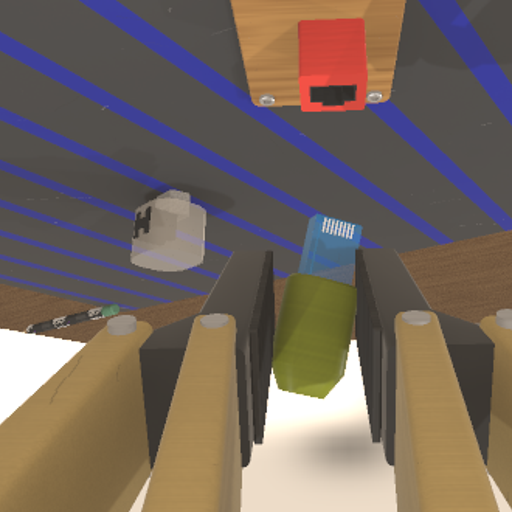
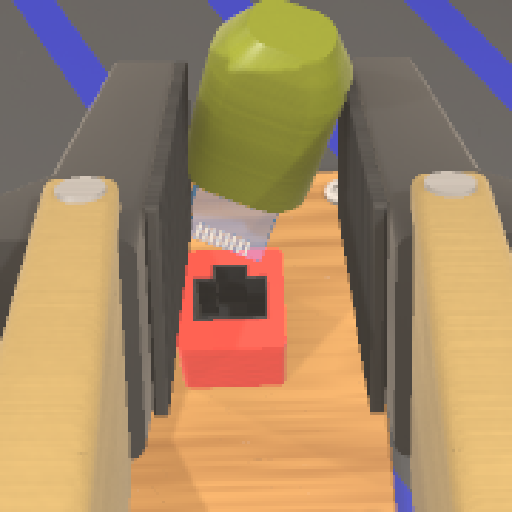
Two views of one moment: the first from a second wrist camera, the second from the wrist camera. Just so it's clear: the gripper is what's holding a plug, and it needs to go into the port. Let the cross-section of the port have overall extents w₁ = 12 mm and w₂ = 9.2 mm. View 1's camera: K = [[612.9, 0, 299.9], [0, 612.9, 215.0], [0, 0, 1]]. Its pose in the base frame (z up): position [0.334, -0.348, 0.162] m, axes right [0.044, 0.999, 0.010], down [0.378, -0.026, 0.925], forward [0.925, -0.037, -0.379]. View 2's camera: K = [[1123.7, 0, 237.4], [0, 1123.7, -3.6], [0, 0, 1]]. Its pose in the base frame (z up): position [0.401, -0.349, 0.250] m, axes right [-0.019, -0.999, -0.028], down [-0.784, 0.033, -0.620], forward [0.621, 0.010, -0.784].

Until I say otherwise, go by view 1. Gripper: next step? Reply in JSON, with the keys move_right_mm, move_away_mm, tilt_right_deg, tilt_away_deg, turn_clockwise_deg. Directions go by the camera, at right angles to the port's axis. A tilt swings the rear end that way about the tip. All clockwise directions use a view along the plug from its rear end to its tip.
{"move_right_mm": 0.4, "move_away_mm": 8.2, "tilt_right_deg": 13, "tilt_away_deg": -7, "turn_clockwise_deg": -18}
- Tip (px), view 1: x=335, y=221
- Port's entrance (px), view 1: x=333, y=93
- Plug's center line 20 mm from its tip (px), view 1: x=319, y=302
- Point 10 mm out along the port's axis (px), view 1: x=334, y=124
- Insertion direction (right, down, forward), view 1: [-0.01, -0.93, 0.38]
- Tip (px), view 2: x=226, y=230
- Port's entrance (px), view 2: x=231, y=297
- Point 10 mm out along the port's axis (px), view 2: x=229, y=273
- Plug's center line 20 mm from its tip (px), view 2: x=255, y=141
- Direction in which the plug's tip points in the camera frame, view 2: [-0.19, 0.71, 0.68]
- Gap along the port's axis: 41.8 mm
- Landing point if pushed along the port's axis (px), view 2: x=235, y=343
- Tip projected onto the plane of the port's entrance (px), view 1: x=330, y=76
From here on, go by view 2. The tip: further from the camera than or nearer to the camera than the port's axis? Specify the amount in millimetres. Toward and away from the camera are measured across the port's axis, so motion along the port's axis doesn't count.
Nearer, 8.2 mm
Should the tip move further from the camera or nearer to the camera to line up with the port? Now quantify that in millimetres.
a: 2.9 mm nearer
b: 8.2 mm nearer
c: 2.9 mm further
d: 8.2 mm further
d
